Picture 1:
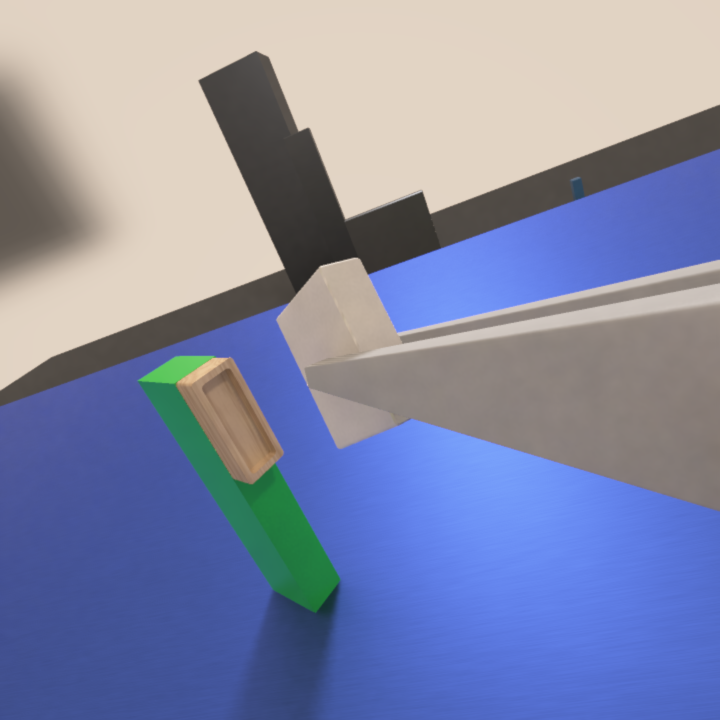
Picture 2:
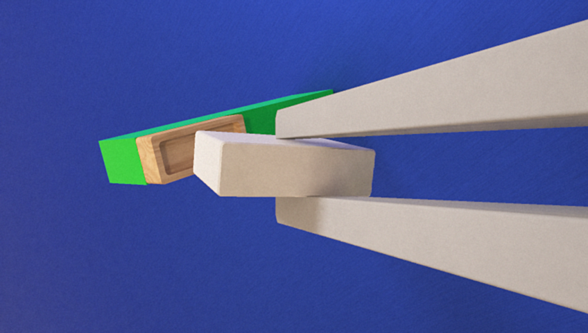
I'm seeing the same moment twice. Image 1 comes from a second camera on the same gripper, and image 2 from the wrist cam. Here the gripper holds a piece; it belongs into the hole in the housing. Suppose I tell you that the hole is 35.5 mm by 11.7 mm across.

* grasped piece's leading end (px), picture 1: (324, 376)
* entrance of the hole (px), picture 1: (241, 422)
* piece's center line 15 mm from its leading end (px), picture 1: (353, 354)
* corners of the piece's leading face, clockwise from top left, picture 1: (274, 318), (311, 307), (372, 432), (338, 450)
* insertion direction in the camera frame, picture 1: [-0.72, 0.00, 0.69]
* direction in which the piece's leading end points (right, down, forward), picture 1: [-0.48, 0.33, 0.81]
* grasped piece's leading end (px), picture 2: (262, 155)
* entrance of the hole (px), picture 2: (205, 146)
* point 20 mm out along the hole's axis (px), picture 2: (241, 144)
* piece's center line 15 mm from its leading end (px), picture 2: (283, 164)
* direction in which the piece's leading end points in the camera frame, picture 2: [-0.38, -0.15, 0.91]
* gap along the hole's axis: 50.4 mm
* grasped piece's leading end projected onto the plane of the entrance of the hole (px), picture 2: (159, 157)
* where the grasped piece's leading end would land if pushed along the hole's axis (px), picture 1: (215, 372)
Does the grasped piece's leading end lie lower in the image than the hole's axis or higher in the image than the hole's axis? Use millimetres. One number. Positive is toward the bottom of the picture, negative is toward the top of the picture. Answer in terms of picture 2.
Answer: 3.2
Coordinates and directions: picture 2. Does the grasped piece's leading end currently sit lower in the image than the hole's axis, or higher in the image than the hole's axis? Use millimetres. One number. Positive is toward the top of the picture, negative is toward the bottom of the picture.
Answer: -3.2
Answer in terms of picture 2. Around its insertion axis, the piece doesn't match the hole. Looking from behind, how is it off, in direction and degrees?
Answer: Clockwise by 15°
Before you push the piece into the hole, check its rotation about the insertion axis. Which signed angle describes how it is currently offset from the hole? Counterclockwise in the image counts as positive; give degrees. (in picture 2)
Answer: -15°
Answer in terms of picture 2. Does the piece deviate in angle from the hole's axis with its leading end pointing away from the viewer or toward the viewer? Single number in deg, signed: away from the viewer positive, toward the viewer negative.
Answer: 24
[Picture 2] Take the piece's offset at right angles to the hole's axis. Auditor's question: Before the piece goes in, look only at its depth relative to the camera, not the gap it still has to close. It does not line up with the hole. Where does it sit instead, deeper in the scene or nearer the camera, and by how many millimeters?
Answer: Nearer the camera, 18.5 mm
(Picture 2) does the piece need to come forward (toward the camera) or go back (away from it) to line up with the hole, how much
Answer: back, 18.5 mm
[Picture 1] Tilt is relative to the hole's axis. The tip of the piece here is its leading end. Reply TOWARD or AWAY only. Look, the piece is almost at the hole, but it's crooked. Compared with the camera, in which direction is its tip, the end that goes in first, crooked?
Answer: AWAY
